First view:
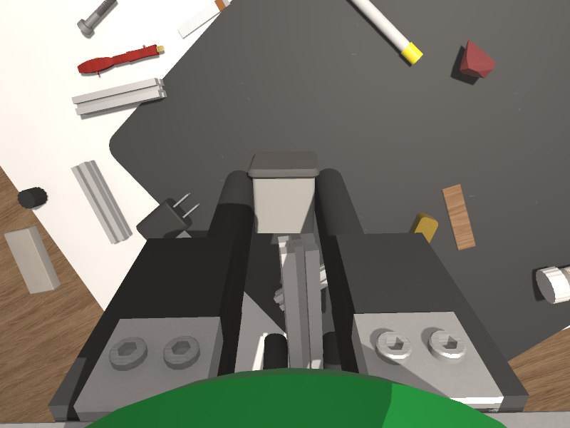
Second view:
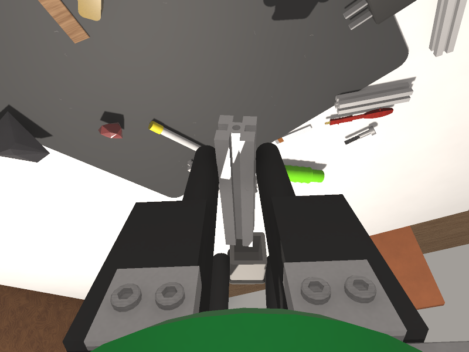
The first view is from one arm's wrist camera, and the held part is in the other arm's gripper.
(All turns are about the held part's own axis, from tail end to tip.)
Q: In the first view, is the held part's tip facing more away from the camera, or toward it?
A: Toward
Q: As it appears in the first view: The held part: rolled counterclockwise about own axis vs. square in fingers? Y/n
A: Yes
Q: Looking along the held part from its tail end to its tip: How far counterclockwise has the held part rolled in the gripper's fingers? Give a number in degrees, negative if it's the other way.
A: -8
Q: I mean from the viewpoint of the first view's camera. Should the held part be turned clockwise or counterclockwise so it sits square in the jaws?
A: Clockwise
